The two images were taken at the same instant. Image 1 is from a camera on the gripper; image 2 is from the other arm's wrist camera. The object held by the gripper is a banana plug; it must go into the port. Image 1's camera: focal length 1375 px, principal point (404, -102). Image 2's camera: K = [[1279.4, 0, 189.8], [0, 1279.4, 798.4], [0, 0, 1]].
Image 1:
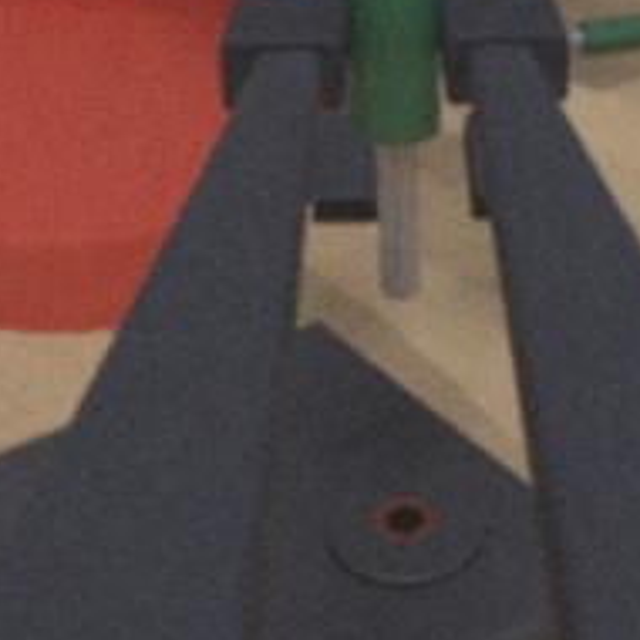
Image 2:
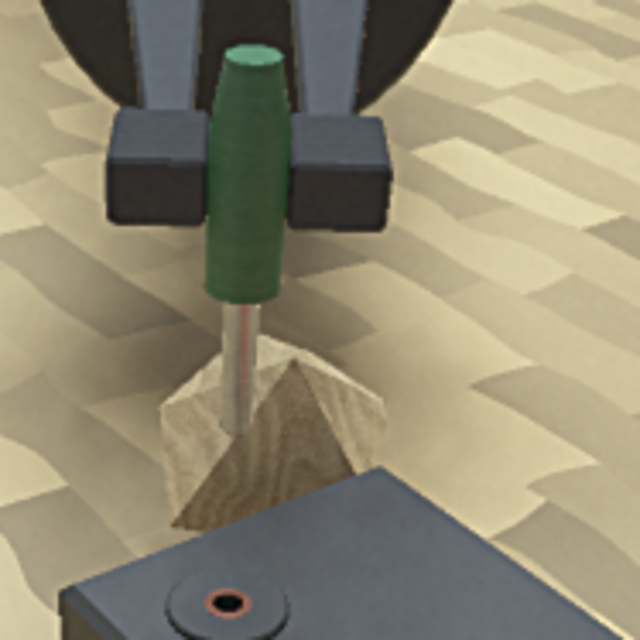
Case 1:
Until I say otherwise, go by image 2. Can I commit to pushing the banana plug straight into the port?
Yes. It's lined up and straight, so slide it straight in.
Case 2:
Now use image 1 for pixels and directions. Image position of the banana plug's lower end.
(400, 293)
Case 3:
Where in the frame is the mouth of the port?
(404, 519)
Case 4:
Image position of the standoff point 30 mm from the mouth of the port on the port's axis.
(398, 264)
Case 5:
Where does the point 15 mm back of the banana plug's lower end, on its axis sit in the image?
(396, 155)
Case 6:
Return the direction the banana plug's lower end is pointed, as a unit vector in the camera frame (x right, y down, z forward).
[0.02, 0.97, 0.26]
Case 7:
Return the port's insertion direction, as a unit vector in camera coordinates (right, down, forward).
[0.02, 0.97, 0.26]
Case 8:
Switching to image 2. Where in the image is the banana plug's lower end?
(235, 430)
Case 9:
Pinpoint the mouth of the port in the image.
(227, 603)
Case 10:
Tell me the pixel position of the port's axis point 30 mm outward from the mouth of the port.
(237, 405)
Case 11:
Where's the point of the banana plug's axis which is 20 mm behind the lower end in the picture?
(243, 269)
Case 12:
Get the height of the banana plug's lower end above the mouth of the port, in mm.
26.7
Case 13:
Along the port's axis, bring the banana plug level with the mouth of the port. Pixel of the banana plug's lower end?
(227, 603)
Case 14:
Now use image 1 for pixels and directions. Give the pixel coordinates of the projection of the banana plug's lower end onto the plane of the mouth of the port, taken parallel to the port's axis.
(405, 519)
